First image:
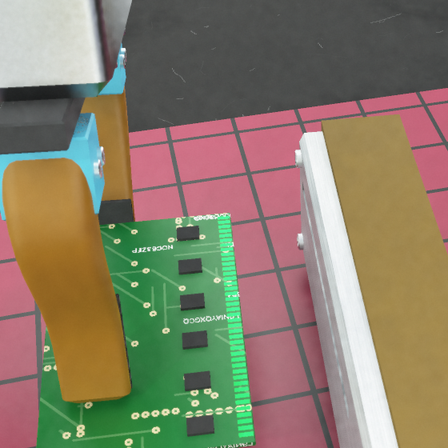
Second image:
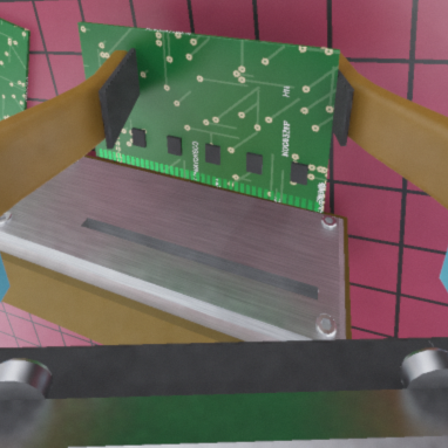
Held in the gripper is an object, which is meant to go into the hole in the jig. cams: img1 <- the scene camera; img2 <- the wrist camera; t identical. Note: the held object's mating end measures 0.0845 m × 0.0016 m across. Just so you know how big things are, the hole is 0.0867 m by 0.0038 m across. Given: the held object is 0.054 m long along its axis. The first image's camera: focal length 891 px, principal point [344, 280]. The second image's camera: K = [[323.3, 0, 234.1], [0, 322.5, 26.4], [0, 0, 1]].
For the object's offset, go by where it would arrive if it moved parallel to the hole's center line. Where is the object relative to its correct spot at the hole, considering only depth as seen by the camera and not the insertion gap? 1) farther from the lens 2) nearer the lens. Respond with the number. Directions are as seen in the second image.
1
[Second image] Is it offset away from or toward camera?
Away
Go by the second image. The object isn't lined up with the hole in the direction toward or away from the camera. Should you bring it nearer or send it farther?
Nearer
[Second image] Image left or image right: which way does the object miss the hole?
Image right
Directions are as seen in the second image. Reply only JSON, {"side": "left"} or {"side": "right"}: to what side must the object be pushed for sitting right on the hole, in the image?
{"side": "left"}
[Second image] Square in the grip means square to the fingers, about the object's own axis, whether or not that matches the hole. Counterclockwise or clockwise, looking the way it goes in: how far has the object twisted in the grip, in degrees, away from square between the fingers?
clockwise, 19 degrees
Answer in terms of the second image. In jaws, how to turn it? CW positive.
-19°
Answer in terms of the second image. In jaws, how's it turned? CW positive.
+19°
